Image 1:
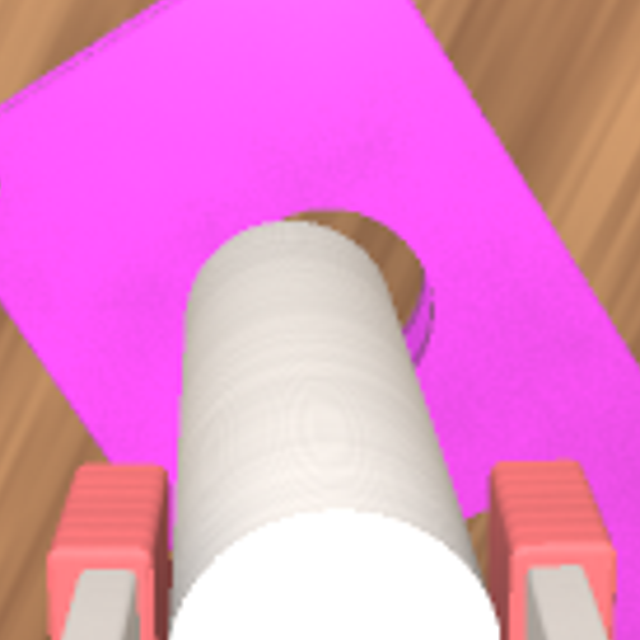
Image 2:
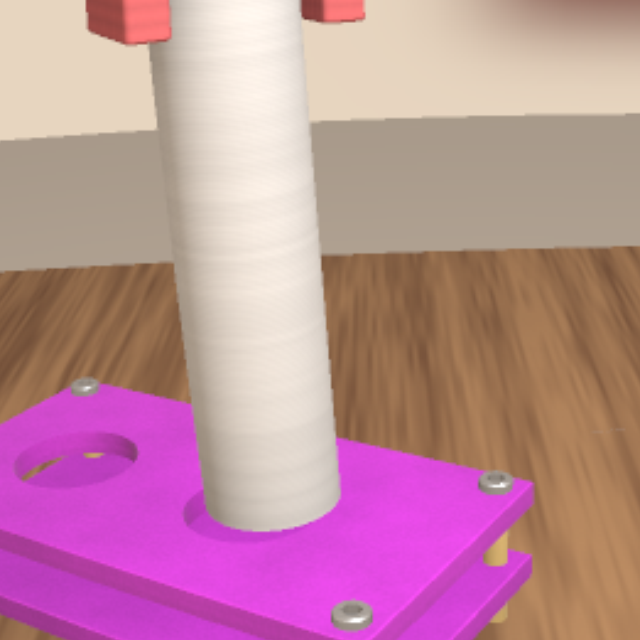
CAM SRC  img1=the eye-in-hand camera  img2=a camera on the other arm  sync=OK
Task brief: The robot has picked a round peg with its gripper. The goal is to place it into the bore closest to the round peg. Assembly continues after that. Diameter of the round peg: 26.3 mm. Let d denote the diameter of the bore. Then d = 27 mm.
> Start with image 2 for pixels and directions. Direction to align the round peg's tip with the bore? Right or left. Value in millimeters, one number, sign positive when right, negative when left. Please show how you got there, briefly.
Leading end at [273, 497], bore at [252, 507]
Gap along the axis ≈ 0.6 mm
Pushed straight in, it lands at [273, 499]
Its miss has a component of 21.3 px right
Scale that way ≈ 5.18 px/mm
Offset = 21.3 / 5.18 = 4.1 mm
Answer: -4.1
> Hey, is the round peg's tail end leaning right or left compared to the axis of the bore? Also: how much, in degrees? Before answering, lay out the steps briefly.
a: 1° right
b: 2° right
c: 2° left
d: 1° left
Leading end at [273, 497]
50 mm back along its center line: [246, 249]
If it were straight, that would be at [254, 248]
The difference has a component of 8.3 px left
At about 5.6 px/mm, that's 8.3 / 5.6 = 1.5 mm
Its tail end leans asin(1.5 / 50) = 2° that way, so its leading end points right
Answer: c
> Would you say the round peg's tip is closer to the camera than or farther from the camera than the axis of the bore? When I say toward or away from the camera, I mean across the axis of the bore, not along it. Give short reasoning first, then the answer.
Image 2: leading end at [273, 497], bore at [252, 507]
Image 1: leading end at [289, 323], bore at [327, 313]
Let g be the gap along the axis, d the offset away from image 2's camera, and s the offset to the right in image 2
s ≈ 4.1 mm
In image 2 it looks 1.7 mm out along the axis: 0.88 g + 0.47 d = 1.7
In image 1 it looks 0.8 mm out along the axis: 0.26 g + 0.88 d - 0.4 s = 0.8
Solving: g = 0.5 mm, d = 2.6 mm
Answer: farther
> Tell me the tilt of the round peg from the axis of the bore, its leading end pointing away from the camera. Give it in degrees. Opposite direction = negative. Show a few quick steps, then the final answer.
If it were straight, the round peg would be seen about 62° from end-on
It's seen about 62° from end-on
Its tail end leans 62 - 62 = 0°
Answer: 0
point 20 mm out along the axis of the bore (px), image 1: [330, 357]
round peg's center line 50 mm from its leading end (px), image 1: [306, 451]
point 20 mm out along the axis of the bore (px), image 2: [244, 412]
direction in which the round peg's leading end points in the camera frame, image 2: [0.06, 0.90, 0.44]
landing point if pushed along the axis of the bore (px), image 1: [289, 322]
